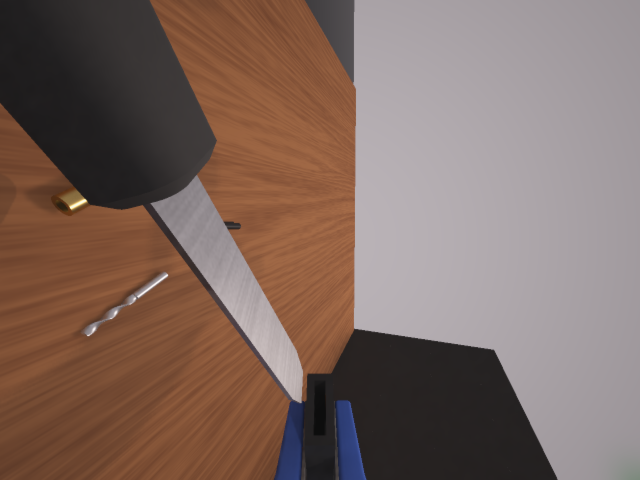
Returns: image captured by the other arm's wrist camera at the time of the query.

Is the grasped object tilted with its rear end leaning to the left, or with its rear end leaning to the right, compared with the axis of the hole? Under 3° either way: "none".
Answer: Left

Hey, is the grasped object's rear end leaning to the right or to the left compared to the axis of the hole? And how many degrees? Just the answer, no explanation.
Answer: 15° left

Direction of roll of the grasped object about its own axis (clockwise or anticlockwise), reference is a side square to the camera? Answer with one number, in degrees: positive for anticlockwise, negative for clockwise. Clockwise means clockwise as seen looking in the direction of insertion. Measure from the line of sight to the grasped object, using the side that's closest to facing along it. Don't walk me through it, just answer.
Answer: -35

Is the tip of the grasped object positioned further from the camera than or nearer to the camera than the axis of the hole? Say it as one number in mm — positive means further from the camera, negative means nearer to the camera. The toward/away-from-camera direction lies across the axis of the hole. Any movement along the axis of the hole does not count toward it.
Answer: 1

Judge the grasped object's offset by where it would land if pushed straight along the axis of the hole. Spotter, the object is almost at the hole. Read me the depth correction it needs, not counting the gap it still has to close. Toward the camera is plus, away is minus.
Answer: +1 mm

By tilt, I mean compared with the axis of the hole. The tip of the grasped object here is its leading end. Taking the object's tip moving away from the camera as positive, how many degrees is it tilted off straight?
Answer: 3°

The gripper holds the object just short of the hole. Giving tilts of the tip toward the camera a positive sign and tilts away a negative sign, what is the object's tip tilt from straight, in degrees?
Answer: -3°

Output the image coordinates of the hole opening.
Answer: (320, 405)

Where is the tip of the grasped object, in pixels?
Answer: (301, 386)

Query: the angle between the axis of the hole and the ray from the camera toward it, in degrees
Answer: 25

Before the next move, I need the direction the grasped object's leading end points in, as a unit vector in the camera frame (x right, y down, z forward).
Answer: [0.25, 0.77, 0.59]

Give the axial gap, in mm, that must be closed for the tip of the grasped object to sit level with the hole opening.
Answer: 9 mm

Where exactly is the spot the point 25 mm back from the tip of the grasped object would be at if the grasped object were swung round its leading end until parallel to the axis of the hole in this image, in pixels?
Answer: (297, 330)

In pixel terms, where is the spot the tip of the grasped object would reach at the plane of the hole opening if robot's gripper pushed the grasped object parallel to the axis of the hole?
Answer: (302, 402)
